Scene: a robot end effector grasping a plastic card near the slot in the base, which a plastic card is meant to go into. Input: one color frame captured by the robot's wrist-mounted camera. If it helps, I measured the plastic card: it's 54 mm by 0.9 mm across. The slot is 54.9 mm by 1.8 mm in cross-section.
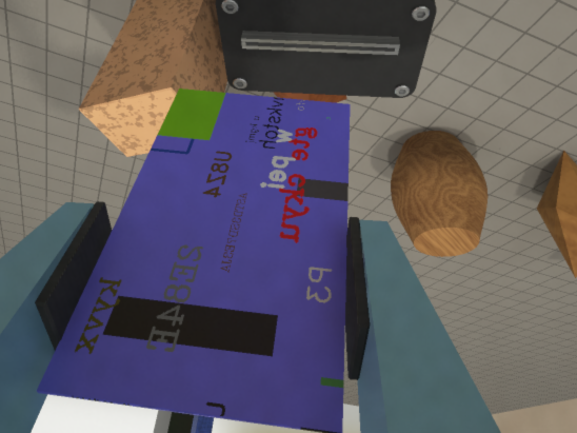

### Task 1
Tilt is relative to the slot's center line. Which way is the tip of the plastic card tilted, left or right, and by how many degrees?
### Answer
Right, 2.5 degrees
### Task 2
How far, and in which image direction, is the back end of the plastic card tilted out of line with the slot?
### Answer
2.5° to the left
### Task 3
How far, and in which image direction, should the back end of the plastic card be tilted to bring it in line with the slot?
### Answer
2.5° to the right
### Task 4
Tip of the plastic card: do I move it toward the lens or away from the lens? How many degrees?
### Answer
Toward the lens, 5.7°
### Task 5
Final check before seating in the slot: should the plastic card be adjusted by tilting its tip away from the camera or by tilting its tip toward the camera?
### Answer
It should be adjusted by tilting its tip 5.7° toward the camera.
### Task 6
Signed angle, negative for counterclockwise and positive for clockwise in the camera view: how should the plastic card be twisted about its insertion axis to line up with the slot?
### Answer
-1.5°
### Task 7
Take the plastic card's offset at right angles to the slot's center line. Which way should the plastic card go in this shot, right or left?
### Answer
It should go right.
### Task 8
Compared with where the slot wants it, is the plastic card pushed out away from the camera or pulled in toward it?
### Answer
Pulled in
